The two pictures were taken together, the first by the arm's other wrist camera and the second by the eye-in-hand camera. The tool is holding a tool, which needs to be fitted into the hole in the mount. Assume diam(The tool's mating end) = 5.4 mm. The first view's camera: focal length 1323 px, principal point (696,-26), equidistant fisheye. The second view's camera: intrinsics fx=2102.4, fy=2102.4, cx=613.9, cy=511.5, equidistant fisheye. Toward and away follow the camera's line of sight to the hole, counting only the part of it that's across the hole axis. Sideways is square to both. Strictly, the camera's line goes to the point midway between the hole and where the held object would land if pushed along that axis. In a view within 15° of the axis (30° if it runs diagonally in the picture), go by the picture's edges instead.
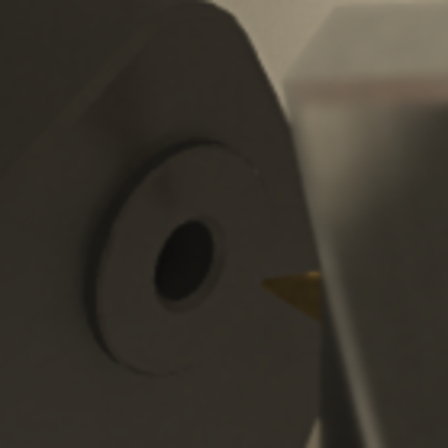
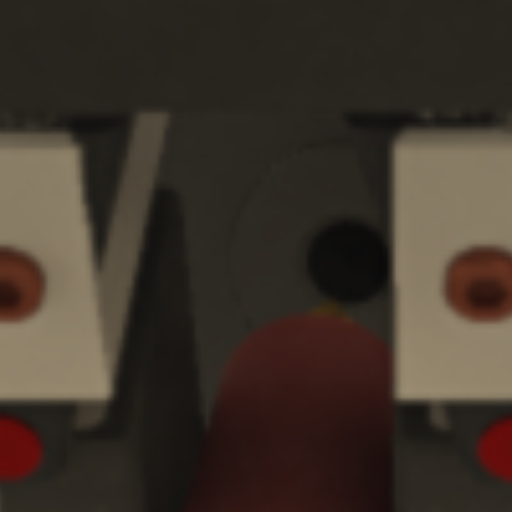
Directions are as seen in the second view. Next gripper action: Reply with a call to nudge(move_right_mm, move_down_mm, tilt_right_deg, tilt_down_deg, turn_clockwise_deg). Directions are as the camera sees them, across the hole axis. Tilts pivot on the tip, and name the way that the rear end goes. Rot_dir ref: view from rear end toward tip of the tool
nudge(-0.1, -1.5, -8, -7, 0)
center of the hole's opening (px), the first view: (191,264)
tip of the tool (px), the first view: (264,283)
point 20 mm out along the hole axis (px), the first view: (375,352)
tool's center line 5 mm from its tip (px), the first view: (313,294)
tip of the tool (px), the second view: (332,302)
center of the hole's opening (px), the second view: (346,265)
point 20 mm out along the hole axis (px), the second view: (295,324)
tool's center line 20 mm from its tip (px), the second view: (314,402)
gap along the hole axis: 7.2 mm
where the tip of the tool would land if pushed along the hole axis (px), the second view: (348,282)
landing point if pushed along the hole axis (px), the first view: (203,254)
